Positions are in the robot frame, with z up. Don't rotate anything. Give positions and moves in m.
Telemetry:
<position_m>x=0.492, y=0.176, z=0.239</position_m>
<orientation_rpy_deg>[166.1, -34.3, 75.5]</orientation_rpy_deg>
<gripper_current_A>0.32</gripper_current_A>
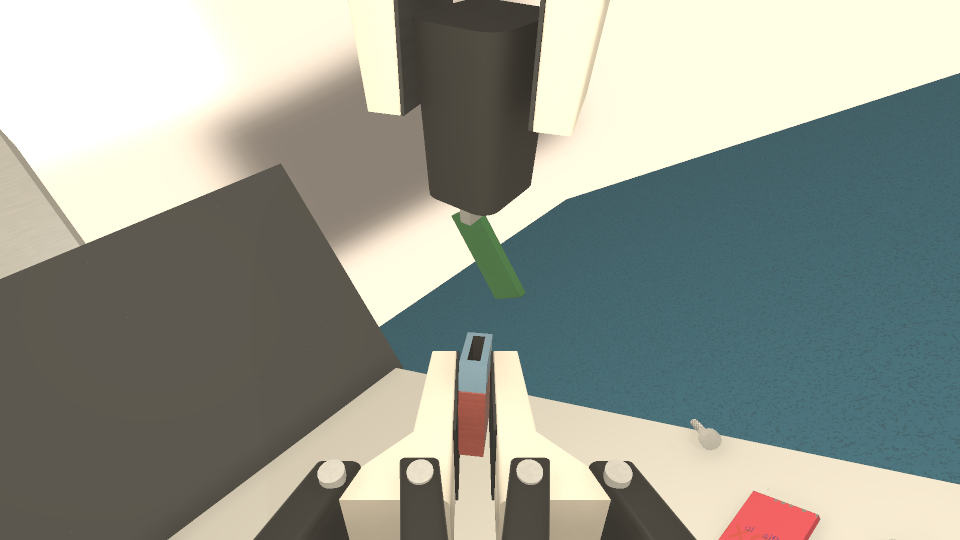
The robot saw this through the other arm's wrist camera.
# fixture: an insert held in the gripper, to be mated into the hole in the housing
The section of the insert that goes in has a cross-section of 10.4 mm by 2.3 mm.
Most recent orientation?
[166.1, -34.3, 75.5]
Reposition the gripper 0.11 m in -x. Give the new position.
x=0.382, y=0.176, z=0.239
